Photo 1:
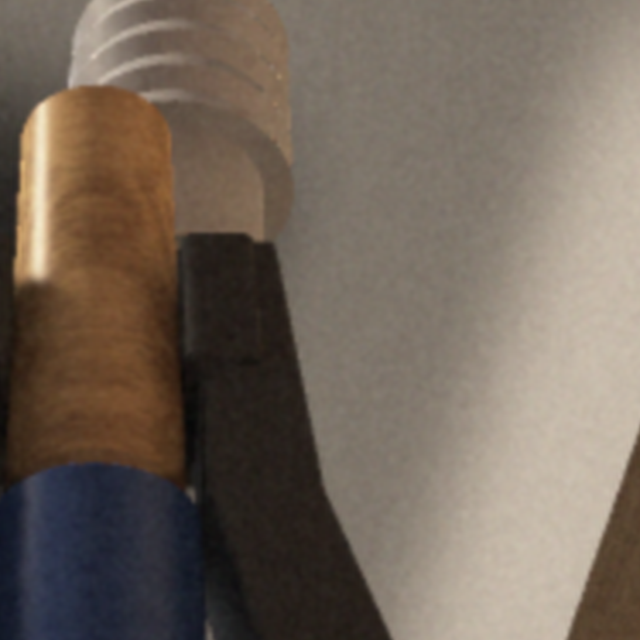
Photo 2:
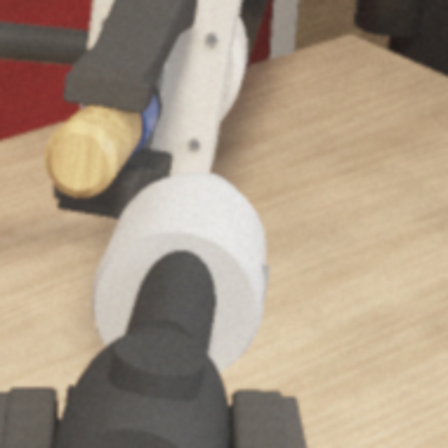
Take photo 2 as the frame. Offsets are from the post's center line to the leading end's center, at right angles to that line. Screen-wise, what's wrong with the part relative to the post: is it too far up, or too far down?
It's too far down on the screen.

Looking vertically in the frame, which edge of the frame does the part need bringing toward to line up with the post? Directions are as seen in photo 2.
The top edge

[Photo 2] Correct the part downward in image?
No

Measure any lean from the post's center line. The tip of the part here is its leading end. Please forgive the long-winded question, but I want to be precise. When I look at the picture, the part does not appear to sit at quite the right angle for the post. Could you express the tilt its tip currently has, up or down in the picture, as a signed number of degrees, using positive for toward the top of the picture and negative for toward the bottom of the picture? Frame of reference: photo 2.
+3°

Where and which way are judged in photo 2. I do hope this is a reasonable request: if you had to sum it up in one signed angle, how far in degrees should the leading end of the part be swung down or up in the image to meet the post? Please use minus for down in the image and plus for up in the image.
-3°

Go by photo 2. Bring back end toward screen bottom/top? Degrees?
Toward screen top, 3°

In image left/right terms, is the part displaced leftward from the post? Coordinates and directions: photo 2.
No
